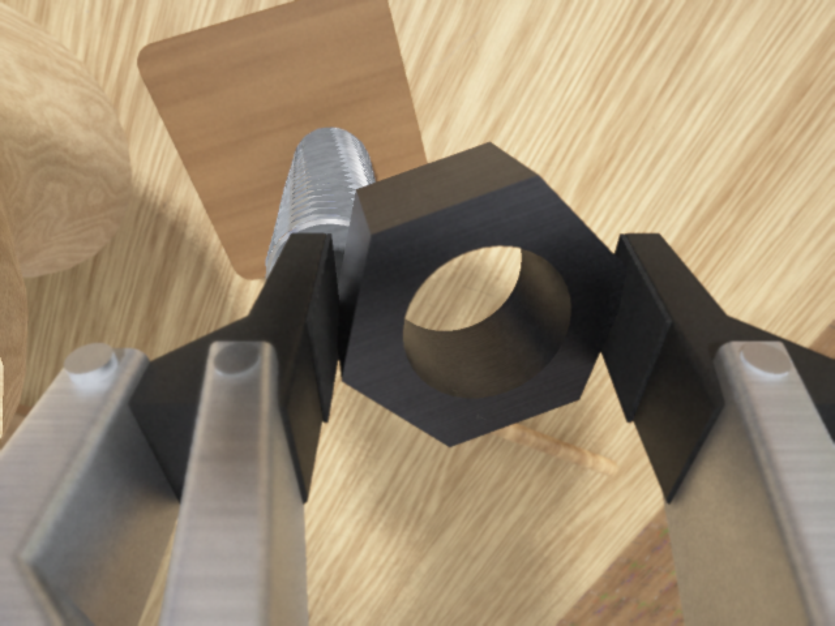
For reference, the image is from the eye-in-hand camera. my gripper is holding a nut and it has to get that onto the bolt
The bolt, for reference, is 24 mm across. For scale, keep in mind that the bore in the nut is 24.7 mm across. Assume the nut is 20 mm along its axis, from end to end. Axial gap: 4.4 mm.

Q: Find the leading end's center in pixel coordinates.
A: (453, 269)
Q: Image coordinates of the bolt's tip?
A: (331, 281)
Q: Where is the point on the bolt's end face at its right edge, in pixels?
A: (390, 268)
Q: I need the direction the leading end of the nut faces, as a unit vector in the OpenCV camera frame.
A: [-0.19, -0.48, 0.86]
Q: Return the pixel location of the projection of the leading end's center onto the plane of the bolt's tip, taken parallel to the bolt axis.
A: (448, 259)
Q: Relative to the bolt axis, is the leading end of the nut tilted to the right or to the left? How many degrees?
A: Left, 3.2°
